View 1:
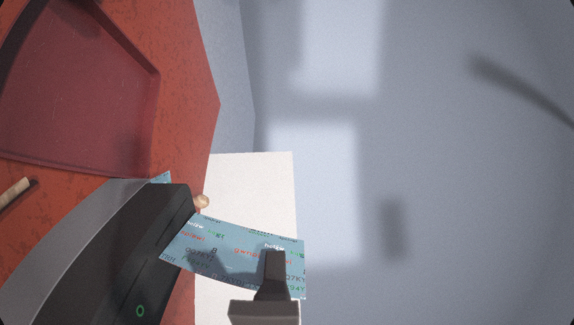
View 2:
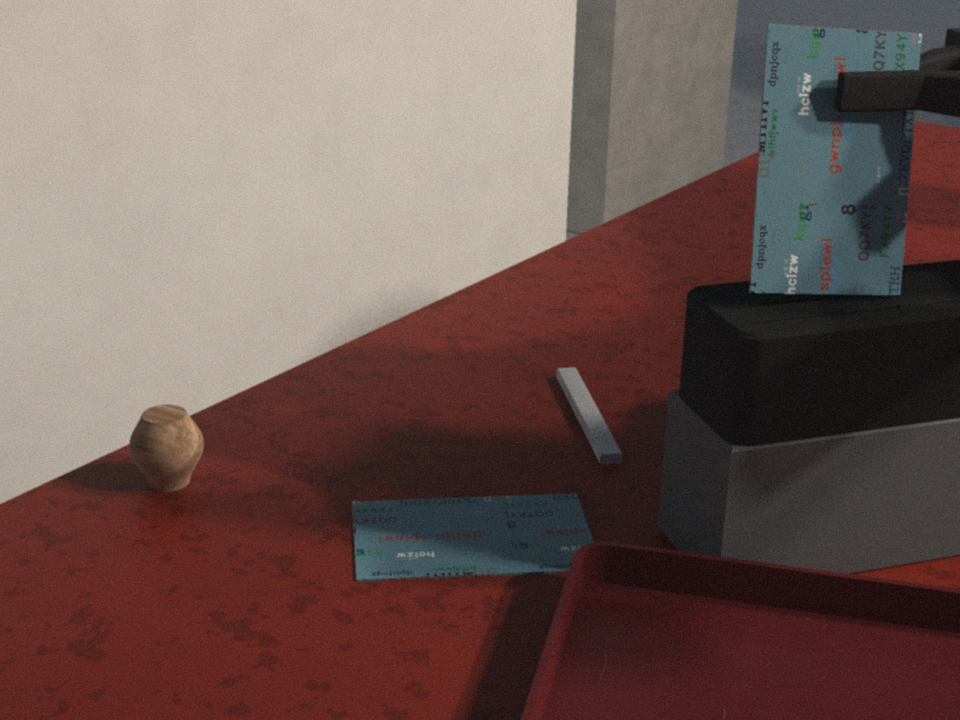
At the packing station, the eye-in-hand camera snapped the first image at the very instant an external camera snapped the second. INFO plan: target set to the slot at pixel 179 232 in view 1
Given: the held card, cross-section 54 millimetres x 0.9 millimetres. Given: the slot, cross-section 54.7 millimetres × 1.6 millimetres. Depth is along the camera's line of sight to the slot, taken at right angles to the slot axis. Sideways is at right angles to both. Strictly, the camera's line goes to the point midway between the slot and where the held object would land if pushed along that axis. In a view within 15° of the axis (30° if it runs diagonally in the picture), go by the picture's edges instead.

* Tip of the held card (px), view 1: (178, 232)
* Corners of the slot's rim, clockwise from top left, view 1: (191, 210), (191, 212), (164, 261), (164, 259)
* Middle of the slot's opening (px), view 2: (805, 300)
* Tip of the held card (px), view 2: (825, 294)
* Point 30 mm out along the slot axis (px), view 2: (815, 214)
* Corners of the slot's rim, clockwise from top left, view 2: (732, 306), (873, 291), (875, 293), (734, 308)
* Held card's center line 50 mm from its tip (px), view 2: (836, 141)
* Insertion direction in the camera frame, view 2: [-0.02, 0.91, 0.40]
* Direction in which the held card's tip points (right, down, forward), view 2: [-0.04, 0.99, 0.15]
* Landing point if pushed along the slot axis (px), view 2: (824, 303)
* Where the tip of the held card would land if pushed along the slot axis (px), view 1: (174, 231)
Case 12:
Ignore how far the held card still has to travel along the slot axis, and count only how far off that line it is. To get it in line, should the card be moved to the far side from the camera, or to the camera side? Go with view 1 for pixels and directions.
To the far side from the camera, 6.5 mm.
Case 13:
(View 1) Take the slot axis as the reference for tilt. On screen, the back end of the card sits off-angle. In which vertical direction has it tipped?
Down
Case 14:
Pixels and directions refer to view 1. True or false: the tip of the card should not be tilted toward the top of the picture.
True
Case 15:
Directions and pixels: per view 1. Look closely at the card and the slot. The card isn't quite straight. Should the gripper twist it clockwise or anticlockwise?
anticlockwise
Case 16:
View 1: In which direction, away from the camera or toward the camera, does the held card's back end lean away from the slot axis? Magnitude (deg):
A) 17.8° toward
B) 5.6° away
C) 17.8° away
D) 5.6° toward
B
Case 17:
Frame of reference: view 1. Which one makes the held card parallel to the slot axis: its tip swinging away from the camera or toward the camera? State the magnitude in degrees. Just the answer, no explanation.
Away, 5.6°
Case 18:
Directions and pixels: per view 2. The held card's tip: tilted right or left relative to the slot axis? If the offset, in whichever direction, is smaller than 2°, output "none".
Right
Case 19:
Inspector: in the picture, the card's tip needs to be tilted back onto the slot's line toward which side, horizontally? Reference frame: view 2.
Left
